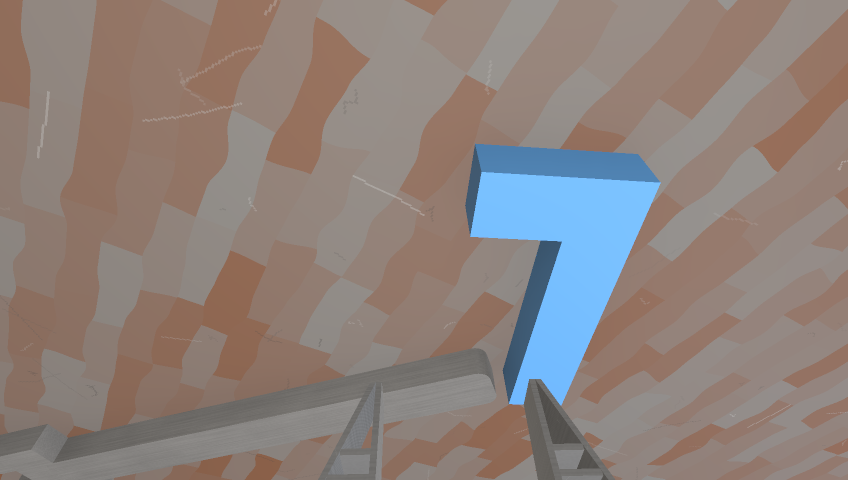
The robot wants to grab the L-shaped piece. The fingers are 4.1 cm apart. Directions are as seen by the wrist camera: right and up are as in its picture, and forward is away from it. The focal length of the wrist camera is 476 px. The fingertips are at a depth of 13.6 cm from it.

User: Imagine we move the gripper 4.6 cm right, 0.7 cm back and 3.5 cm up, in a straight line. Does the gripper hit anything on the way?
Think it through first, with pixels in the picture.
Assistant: Path of the gripper's tip: [454, 393] to [625, 274]
Height above the table: 5.5 cm to 4.1 cm
Nothing is in the way.
Answer: No.
